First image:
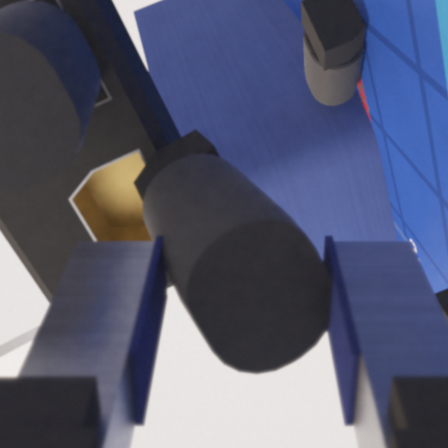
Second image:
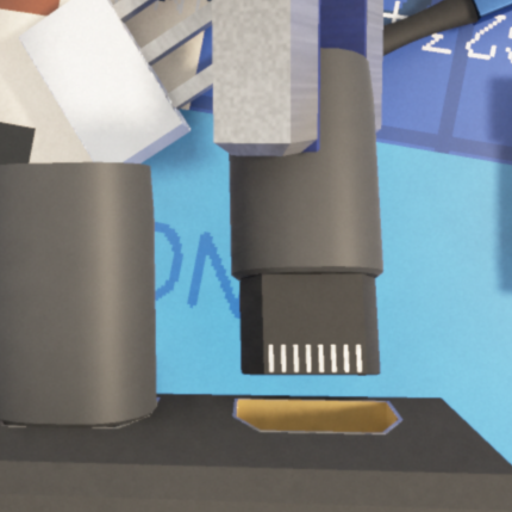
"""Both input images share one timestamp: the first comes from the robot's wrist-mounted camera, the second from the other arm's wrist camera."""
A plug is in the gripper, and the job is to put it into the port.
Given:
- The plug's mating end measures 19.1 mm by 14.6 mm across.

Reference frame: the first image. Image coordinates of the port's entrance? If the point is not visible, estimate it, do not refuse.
(125, 212)

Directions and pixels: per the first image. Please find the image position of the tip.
(185, 191)

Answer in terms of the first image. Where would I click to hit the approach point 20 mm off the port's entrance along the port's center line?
(121, 263)

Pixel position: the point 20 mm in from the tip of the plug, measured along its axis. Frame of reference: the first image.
(211, 228)

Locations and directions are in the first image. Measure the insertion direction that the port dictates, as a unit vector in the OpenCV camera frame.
[-0.14, -0.38, 0.92]

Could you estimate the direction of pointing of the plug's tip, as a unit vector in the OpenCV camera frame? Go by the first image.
[-0.30, -0.29, 0.91]

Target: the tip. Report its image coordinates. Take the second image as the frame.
(309, 374)

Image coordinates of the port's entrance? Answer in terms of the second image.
(315, 415)

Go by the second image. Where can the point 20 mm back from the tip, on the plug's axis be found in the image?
(304, 234)

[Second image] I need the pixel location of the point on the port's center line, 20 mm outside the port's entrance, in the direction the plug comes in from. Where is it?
(313, 255)

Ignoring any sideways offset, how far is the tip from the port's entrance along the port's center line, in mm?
2.6 mm

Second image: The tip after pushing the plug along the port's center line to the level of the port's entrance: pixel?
(309, 393)

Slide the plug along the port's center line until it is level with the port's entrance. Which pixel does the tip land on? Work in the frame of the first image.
(184, 186)

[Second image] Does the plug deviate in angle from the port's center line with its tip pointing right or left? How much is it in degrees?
1 degree right

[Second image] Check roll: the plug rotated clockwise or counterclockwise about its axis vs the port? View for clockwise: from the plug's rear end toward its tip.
Counterclockwise

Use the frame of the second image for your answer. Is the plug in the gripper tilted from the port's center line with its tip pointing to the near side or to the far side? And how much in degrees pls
10 degrees to the near side

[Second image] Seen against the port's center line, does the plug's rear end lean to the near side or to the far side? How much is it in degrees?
10 degrees to the far side

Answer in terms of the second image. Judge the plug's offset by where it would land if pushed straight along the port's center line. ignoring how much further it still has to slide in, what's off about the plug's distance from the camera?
it's too far

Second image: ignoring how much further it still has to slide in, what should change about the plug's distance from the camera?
make it closer
